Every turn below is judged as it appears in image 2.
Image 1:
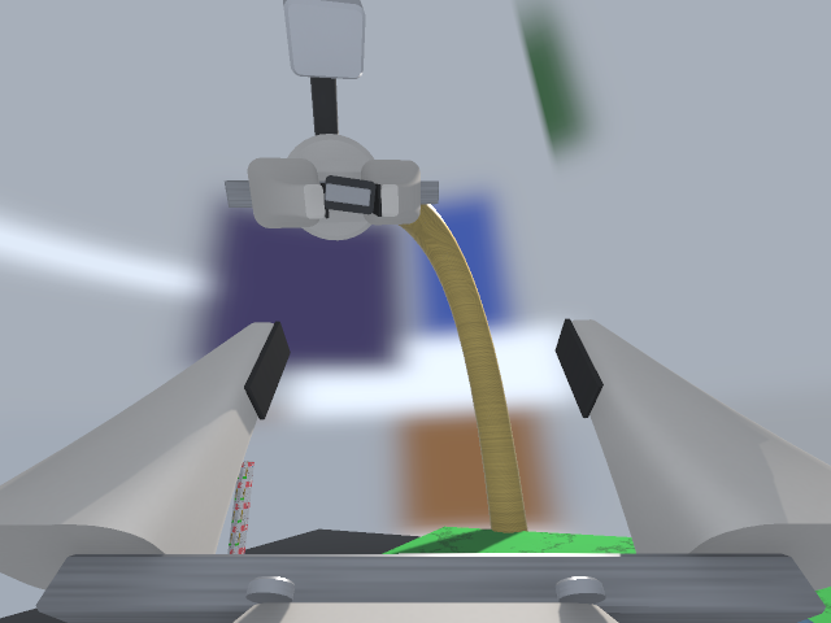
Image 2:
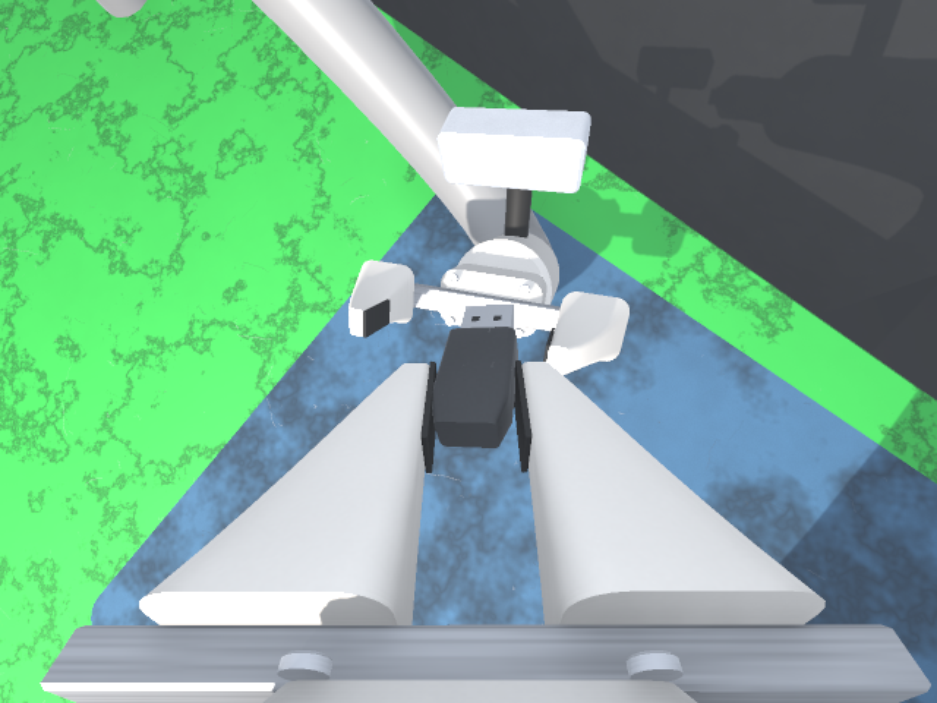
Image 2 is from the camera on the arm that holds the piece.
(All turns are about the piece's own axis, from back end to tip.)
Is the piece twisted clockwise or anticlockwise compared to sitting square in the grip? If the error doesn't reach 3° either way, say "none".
Anticlockwise
